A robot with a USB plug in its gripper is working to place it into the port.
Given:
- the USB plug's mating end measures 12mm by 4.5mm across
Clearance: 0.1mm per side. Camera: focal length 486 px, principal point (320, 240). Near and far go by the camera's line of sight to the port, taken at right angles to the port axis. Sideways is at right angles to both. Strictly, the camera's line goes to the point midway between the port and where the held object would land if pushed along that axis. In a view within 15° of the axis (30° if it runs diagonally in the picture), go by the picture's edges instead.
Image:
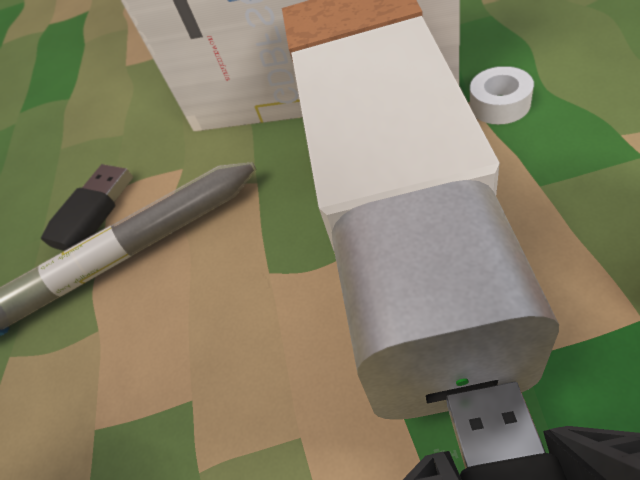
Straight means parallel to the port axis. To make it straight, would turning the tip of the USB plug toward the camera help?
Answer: Yes
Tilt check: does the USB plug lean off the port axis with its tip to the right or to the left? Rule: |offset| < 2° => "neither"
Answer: neither
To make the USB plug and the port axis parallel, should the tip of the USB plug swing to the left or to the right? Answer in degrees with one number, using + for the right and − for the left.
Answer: 0
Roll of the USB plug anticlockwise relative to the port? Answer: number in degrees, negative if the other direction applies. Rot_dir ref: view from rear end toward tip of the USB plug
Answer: 0
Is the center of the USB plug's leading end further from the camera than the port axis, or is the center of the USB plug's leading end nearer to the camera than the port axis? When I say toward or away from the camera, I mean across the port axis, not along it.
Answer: further
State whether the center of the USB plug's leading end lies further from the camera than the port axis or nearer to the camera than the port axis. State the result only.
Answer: further
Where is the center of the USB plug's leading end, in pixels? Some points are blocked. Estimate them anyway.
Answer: (480, 392)
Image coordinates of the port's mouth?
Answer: (461, 391)
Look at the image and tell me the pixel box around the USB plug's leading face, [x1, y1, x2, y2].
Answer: [445, 380, 517, 404]
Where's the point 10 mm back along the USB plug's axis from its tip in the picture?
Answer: (501, 452)
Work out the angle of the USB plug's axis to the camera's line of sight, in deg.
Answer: 68
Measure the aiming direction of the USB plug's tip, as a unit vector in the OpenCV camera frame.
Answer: [-0.10, -0.73, 0.67]
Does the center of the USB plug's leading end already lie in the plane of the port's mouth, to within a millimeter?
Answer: yes
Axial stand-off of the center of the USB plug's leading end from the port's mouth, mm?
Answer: 0.4 mm
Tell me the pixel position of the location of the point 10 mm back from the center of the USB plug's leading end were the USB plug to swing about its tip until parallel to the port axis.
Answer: (502, 453)
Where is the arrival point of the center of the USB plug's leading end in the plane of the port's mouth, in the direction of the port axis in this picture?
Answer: (480, 390)
